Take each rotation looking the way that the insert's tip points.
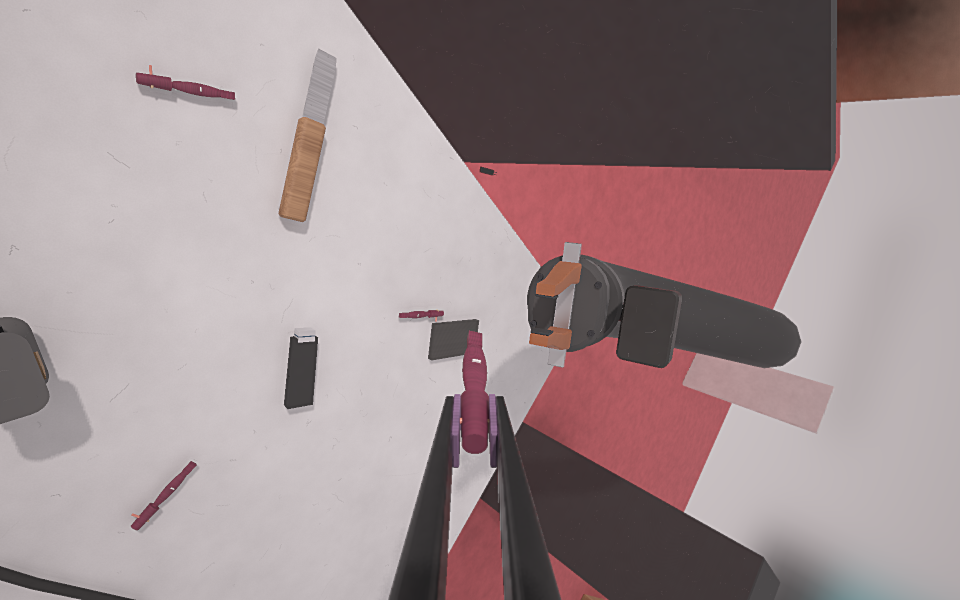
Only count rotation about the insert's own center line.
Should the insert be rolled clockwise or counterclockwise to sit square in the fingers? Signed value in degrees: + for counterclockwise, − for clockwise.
13

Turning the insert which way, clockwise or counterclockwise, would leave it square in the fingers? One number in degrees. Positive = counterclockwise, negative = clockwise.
13
